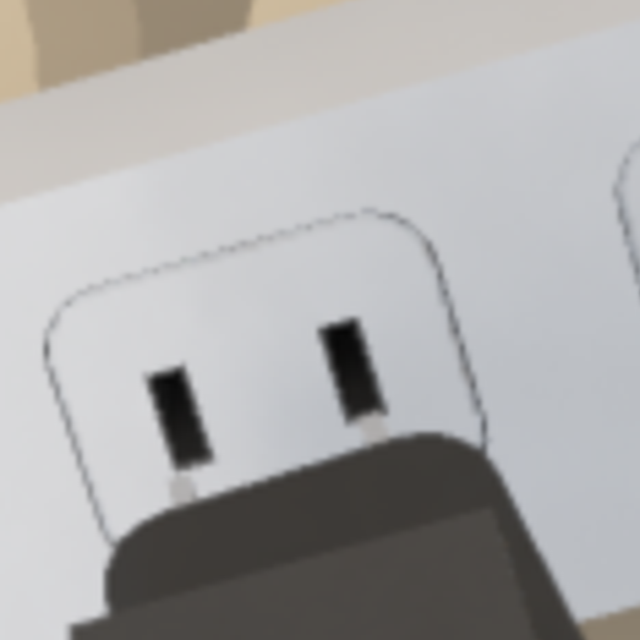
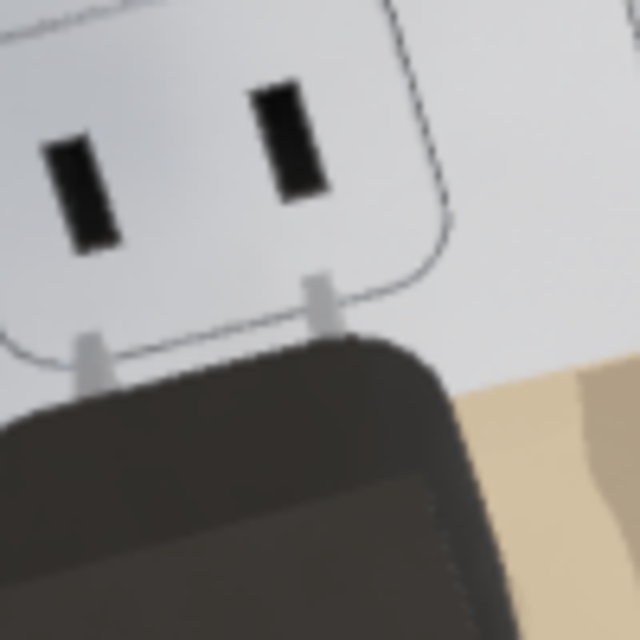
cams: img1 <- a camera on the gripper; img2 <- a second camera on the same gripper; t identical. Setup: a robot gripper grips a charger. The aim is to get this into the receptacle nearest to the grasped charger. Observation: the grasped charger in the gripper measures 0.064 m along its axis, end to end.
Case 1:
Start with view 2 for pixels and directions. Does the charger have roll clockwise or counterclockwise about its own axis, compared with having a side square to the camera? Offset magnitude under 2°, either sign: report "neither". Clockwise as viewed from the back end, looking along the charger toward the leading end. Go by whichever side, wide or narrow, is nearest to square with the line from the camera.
counterclockwise
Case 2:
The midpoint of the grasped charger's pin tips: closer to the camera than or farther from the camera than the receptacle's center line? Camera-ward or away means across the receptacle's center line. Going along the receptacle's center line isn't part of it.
farther
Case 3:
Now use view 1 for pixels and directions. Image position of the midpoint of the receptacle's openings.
(265, 395)
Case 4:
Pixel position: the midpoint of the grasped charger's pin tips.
(287, 486)
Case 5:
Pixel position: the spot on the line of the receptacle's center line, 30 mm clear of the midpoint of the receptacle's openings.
(314, 597)
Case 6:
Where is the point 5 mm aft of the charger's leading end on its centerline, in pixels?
(298, 520)
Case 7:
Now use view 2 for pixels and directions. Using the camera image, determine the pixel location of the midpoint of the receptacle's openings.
(184, 168)
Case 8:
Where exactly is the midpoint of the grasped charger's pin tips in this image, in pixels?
(216, 348)
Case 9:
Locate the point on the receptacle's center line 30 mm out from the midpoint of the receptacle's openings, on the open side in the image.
(226, 430)
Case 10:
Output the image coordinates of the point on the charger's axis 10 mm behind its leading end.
(225, 448)
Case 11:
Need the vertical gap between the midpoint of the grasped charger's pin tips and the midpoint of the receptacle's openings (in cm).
1.85
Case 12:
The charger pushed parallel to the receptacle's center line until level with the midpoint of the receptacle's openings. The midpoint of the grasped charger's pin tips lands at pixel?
(191, 195)
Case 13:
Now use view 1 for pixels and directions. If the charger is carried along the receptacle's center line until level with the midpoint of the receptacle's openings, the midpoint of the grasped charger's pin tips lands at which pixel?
(259, 372)
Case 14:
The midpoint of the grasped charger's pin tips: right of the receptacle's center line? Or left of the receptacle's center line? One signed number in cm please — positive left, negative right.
0.00
